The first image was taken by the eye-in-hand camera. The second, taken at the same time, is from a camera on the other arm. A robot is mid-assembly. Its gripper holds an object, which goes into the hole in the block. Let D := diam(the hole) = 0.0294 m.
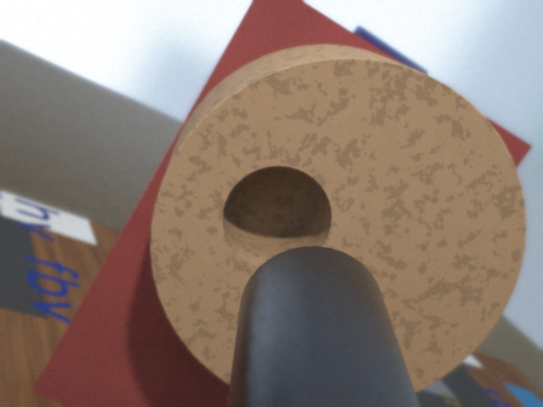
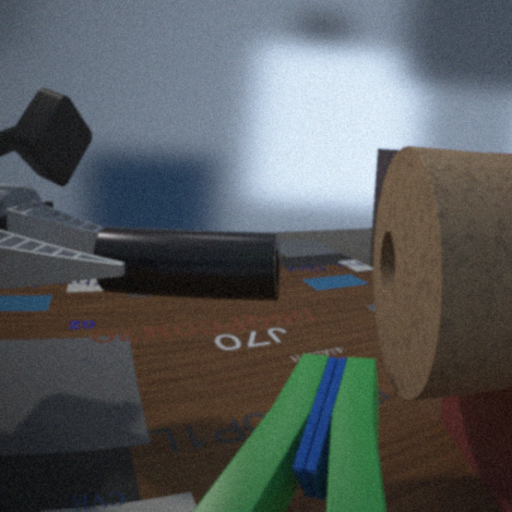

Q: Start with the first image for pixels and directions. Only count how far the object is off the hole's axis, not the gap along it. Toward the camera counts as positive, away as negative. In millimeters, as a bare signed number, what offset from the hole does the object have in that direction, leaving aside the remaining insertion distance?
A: -4.4
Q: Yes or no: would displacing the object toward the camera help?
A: Yes
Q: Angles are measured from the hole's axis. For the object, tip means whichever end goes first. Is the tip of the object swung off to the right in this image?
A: Yes.
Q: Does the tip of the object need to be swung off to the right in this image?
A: No.
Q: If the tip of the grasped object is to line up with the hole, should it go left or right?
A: left
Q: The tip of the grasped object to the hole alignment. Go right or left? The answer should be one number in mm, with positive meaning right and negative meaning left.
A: -2.7
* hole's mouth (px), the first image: [277, 218]
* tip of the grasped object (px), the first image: [311, 313]
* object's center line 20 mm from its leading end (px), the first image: [316, 366]
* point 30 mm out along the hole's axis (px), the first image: [286, 261]
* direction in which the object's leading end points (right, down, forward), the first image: [0.01, -0.30, 0.95]
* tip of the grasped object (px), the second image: [277, 266]
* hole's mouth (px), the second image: [387, 263]
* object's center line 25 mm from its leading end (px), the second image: [220, 265]
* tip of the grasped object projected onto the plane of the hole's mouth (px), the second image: [389, 268]
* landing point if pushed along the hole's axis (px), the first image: [290, 231]
